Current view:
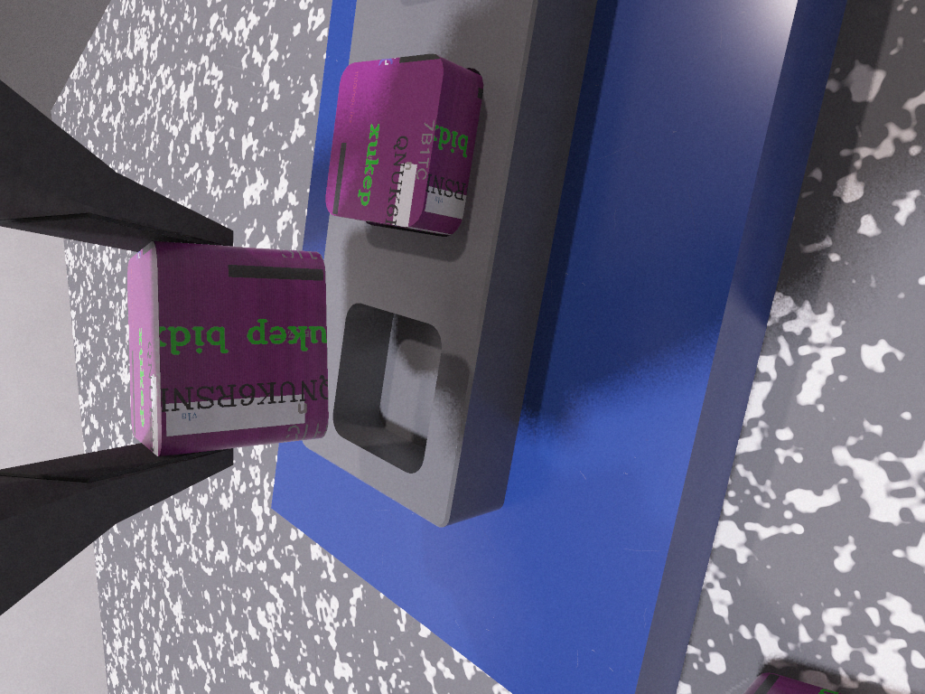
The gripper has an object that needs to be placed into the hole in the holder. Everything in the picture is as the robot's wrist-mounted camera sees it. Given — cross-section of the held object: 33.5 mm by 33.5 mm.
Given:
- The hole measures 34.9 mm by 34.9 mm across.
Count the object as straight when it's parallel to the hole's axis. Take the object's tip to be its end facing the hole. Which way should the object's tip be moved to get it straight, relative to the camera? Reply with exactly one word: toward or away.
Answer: away

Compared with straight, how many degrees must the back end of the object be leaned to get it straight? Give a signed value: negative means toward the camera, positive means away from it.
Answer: -13°

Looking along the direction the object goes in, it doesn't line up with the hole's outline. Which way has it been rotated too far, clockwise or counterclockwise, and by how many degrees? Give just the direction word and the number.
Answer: counterclockwise 13

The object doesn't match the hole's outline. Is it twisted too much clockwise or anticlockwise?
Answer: anticlockwise

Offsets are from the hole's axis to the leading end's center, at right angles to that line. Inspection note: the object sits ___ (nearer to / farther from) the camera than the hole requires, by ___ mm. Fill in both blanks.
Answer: Nearer to, 8 mm

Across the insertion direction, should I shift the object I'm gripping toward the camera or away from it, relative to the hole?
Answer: I should shift it away from the camera.

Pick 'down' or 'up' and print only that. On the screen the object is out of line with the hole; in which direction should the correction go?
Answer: down
